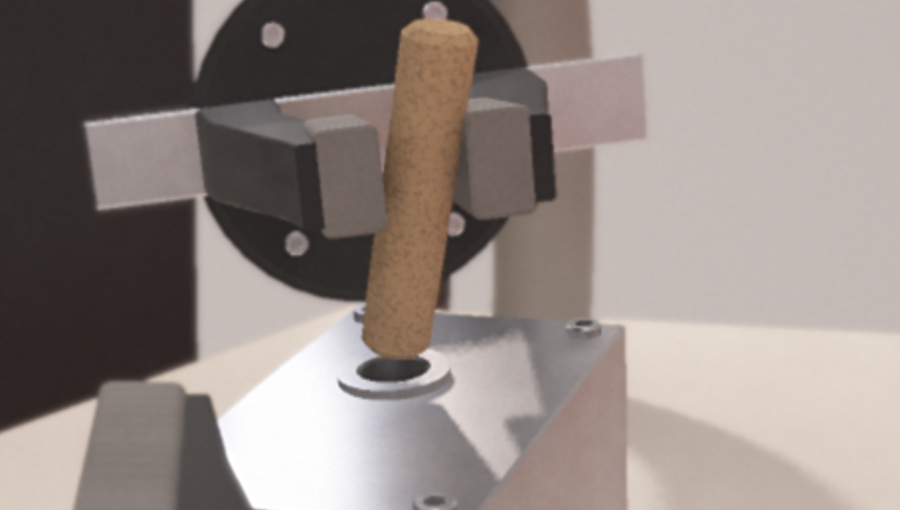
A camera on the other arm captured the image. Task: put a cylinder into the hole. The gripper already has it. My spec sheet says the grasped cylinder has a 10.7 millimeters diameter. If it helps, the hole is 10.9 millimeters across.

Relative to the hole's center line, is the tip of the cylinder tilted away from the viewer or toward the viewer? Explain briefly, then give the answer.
If it were straight, the cylinder would be seen about 69° from end-on
It's seen about 64° from end-on
Its rear end leans 69 - 64 = 5° toward the viewer, so its tip points away from the viewer
Answer: Away
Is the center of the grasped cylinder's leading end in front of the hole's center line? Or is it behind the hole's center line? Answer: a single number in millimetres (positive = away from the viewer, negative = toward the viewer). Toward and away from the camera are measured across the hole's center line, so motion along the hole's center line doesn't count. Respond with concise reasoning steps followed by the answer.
Tip at [394, 348], hole at [393, 368]
Gap along the axis ≈ 4.5 mm
Pushed straight in, it lands at [396, 374]
Its miss has a component of 6.9 px toward the viewer
Scale that way ≈ 2.37 px/mm
Offset = 6.9 / 2.37 = 2.9 mm
Answer: -2.9
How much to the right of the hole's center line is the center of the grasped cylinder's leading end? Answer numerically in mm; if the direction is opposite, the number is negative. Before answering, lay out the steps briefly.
Tip at [394, 348], hole at [393, 368]
Gap along the axis ≈ 4.5 mm
Pushed straight in, it lands at [396, 374]
Its miss has a component of 2.5 px to the right
Scale that way ≈ 6.34 px/mm
Offset = 2.5 / 6.34 = 0.4 mm
Answer: 0.4
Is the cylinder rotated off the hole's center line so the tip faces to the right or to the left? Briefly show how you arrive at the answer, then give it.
Tip at [394, 348]
50 mm back along its center line: [441, 27]
If it were straight, that would be at [368, 21]
The difference has a component of 70.9 px to the right
At about 7.16 px/mm, that's 70.9 / 7.16 = 9.9 mm
Its rear end leans asin(9.9 / 50) = 11° that way, so its tip points to the left
Answer: Left
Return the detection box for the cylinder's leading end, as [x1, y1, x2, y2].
[368, 336, 419, 359]
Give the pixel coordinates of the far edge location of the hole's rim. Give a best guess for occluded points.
[392, 355]
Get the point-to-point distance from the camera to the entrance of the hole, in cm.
23.7 cm
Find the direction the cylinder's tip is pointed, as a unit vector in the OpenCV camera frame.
[-0.08, 0.86, 0.51]
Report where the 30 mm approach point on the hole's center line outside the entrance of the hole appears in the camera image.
[379, 184]
